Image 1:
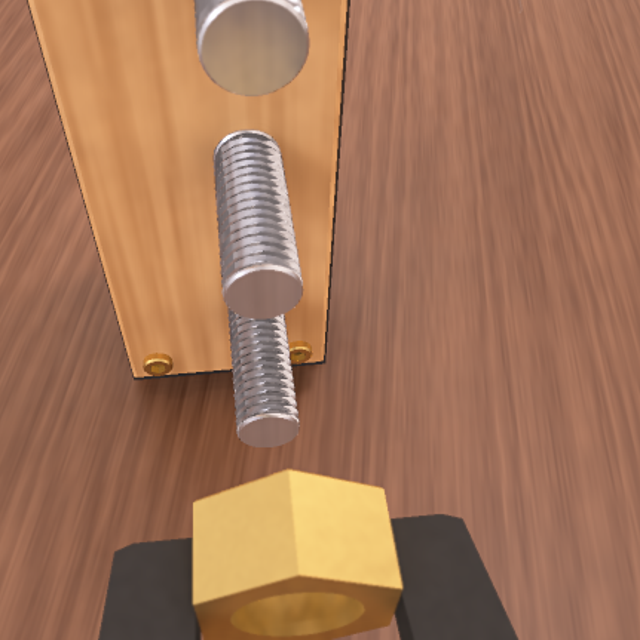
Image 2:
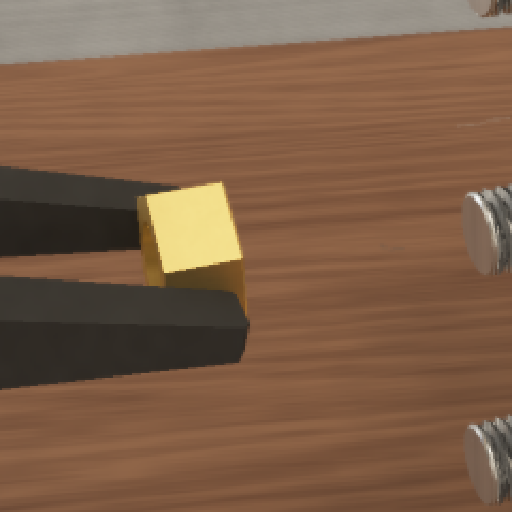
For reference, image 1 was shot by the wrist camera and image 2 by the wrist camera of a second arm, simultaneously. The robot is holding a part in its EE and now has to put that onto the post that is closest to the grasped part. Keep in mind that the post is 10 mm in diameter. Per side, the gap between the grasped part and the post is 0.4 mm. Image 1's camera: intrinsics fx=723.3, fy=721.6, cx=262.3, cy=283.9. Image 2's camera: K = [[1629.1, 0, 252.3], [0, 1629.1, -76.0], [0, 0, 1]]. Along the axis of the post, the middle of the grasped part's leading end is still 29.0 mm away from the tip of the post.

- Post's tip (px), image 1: (263, 295)
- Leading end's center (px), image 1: (288, 515)
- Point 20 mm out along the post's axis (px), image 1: (281, 444)
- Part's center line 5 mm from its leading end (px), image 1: (293, 572)
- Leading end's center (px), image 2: (229, 256)
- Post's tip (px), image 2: (476, 235)
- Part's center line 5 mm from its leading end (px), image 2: (184, 264)
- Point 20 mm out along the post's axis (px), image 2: (309, 269)
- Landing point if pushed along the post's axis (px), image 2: (475, 206)
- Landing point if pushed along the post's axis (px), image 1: (260, 275)
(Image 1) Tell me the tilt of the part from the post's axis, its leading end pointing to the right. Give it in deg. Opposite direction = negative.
1
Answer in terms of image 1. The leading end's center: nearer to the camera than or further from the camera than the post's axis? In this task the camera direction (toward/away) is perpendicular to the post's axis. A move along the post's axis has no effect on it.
Nearer
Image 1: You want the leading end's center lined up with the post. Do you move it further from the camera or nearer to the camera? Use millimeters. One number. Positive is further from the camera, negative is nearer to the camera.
3.6
